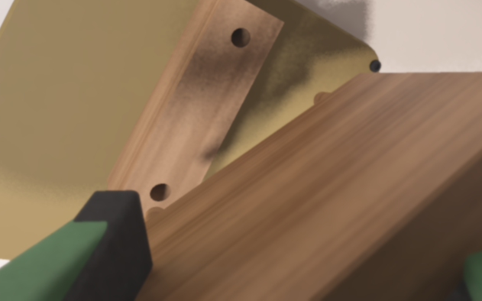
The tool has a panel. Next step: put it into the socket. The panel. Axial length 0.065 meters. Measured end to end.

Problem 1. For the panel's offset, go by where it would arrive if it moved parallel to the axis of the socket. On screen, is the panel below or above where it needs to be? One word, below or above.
below
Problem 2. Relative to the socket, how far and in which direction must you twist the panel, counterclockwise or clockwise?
Twist it 33.7° counterclockwise.
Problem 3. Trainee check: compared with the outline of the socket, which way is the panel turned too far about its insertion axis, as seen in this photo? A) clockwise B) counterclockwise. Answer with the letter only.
A
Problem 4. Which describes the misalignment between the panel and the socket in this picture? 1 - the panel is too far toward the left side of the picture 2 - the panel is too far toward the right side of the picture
2
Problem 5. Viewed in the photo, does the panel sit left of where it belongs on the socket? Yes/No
No
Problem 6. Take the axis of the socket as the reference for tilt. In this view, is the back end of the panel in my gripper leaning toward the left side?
Yes
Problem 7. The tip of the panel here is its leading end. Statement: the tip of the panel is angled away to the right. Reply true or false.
true
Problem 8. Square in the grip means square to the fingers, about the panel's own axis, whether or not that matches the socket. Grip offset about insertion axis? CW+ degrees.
-31.3°
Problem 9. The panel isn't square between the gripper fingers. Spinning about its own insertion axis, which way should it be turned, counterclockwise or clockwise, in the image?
clockwise
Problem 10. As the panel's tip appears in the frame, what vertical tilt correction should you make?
Tip tilted up
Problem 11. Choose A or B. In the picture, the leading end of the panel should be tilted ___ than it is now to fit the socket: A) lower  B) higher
B
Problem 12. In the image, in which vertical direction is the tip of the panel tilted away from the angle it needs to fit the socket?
Down
